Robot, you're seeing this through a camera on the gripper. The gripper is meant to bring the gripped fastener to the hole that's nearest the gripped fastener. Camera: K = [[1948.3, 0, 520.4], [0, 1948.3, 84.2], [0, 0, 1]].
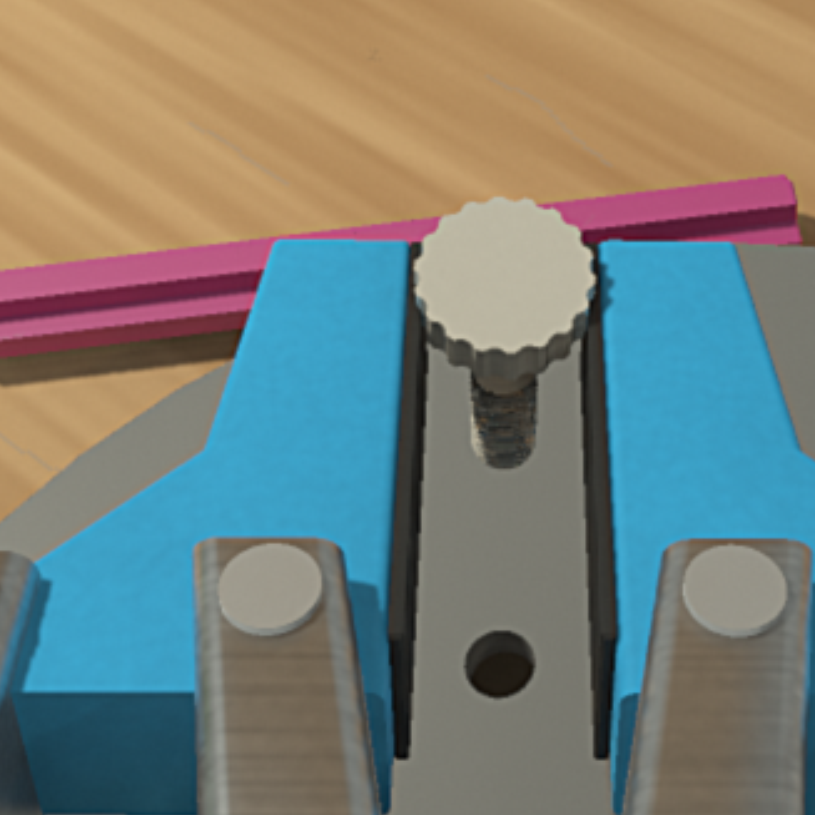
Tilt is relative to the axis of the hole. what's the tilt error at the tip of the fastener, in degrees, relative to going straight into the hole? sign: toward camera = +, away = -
-5°
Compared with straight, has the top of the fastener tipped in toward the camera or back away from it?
It has tipped 5 degrees in toward the camera.
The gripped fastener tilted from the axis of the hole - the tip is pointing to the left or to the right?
Left
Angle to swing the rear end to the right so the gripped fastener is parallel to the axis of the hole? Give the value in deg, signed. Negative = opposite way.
-5
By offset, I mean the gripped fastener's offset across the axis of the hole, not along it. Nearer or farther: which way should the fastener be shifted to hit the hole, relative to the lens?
Nearer
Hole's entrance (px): [499, 663]
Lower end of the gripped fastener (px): [503, 441]
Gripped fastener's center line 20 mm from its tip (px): [504, 276]
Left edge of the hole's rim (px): [464, 671]
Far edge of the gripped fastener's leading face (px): [497, 412]
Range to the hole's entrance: 13.8 cm
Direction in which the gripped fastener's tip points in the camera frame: [-0.01, 0.59, 0.81]
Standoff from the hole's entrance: 20.9 mm
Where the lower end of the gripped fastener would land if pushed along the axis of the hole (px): [531, 592]
